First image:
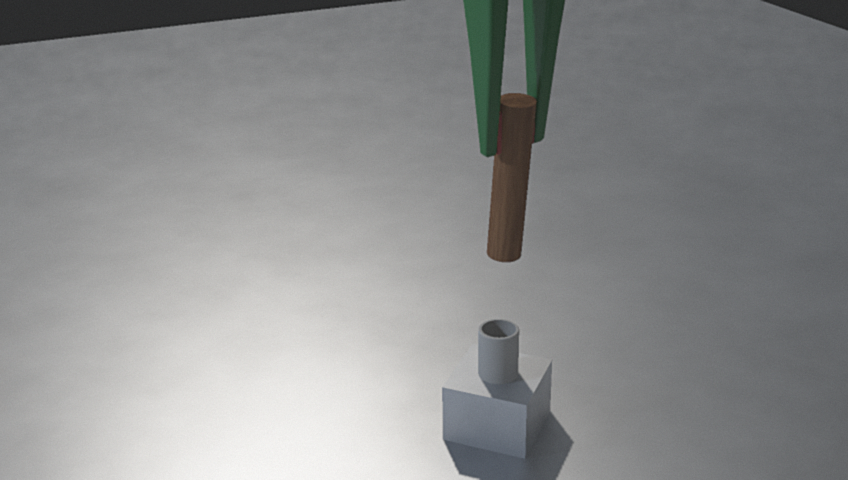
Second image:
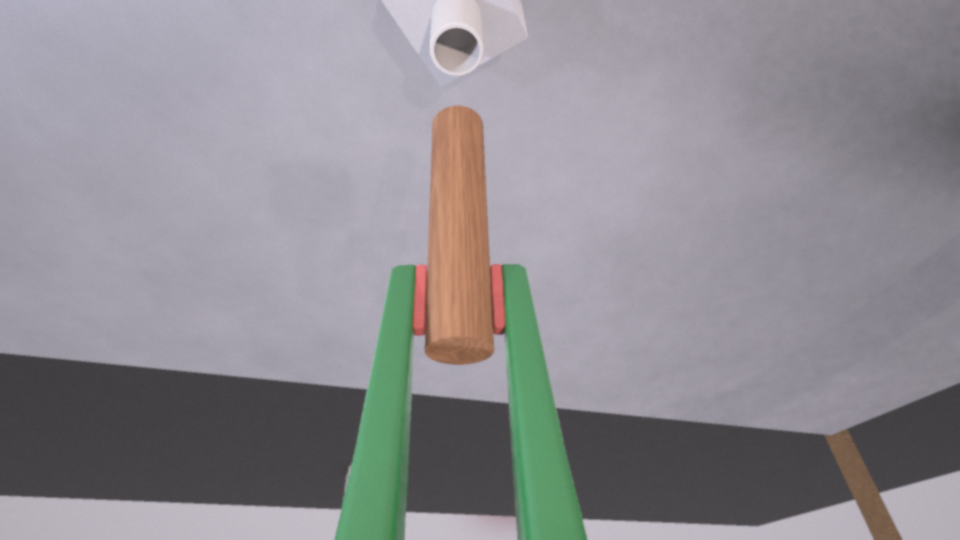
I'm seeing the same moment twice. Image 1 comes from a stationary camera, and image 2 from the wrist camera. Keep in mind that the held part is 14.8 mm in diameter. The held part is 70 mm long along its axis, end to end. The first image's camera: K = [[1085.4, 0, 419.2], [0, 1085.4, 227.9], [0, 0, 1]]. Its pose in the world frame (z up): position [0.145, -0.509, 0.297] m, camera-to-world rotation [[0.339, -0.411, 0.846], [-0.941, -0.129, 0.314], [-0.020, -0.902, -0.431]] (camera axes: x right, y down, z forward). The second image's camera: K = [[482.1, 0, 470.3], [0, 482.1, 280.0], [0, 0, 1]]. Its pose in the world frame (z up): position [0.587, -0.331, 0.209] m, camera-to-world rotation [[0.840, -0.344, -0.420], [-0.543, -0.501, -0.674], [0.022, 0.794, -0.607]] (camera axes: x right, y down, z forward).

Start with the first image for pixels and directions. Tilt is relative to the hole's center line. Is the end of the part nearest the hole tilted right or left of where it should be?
left
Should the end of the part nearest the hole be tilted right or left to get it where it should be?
right
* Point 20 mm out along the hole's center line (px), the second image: (457, 83)
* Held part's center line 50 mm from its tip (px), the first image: (513, 146)
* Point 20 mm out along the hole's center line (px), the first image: (499, 288)
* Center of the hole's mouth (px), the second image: (456, 51)
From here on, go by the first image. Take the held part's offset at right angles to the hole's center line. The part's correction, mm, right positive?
-1.8 mm
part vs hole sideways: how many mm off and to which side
1.8 mm, right
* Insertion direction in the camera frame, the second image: [-0.02, -0.79, 0.61]
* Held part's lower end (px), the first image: (503, 253)
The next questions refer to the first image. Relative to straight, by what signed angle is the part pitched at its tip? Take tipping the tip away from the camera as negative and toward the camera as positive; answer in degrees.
-4.1°
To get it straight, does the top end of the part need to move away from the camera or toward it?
Away
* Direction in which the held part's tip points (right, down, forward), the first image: [-0.04, 0.87, 0.50]
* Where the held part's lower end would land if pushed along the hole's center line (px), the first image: (502, 331)
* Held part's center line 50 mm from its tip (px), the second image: (458, 272)
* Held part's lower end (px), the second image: (457, 126)
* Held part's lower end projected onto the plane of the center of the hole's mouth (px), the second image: (457, 58)
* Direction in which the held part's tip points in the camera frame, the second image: [-0.02, -0.85, 0.53]
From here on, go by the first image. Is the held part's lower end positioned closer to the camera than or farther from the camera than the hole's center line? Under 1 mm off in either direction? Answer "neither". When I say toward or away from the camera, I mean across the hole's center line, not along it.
Closer
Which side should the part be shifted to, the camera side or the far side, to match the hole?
The far side, 2.0 mm.
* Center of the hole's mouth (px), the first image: (498, 328)
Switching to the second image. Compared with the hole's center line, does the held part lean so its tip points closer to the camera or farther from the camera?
Closer
